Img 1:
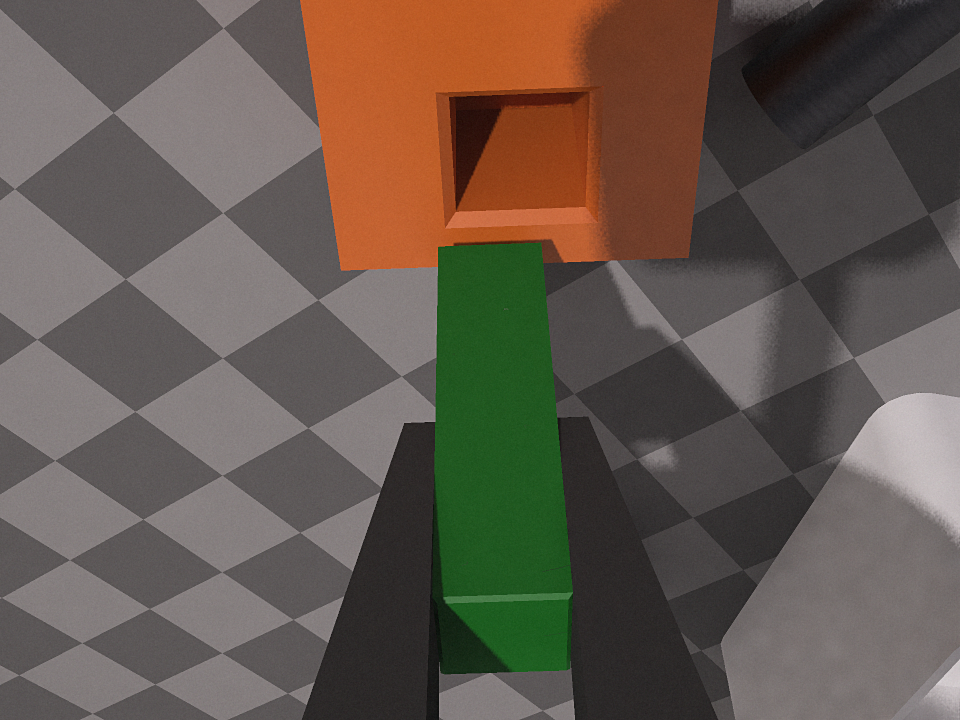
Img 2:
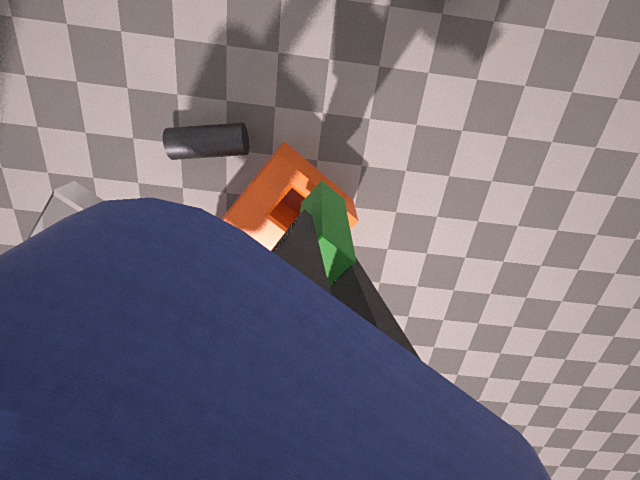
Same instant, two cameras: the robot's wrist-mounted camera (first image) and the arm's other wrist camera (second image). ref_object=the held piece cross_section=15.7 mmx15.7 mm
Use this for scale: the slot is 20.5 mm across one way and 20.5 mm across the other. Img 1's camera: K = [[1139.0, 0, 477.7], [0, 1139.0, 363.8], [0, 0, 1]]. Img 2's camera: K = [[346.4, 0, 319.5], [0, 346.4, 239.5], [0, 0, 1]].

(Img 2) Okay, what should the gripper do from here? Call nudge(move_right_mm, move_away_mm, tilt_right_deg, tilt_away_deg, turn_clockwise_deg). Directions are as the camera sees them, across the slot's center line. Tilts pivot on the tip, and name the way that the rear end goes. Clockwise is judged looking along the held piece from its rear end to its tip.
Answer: nudge(-14.4, 11.5, 0, 0, 0)

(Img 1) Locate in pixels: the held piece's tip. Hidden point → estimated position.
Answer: (491, 282)

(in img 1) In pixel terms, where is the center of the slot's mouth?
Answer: (520, 160)

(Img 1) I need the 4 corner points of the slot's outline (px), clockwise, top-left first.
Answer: (448, 103), (590, 97), (586, 213), (455, 218)

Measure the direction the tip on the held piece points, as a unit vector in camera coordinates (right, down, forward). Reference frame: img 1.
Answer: [-0.01, -0.69, 0.73]

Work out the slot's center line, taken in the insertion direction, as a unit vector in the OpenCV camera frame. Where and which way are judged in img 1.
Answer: [-0.01, -0.69, 0.73]

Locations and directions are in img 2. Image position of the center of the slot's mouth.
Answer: (294, 213)

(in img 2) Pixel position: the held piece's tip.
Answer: (323, 200)

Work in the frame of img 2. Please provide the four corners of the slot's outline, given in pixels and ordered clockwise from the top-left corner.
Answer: (291, 188), (321, 212), (297, 237), (268, 215)

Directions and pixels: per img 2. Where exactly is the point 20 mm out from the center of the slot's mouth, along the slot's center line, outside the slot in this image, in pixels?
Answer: (291, 228)

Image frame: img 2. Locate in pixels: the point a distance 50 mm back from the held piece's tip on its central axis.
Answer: (324, 244)

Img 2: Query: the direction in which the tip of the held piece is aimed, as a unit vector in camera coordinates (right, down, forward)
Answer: [0.00, -0.44, 0.90]

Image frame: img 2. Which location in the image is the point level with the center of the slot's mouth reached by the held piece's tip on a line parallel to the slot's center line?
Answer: (323, 196)

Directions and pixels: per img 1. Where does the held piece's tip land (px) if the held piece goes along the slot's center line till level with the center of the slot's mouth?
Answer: (490, 255)

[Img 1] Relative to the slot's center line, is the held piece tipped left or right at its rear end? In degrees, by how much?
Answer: 0°

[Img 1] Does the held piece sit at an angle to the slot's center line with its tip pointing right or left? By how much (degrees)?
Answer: 0°
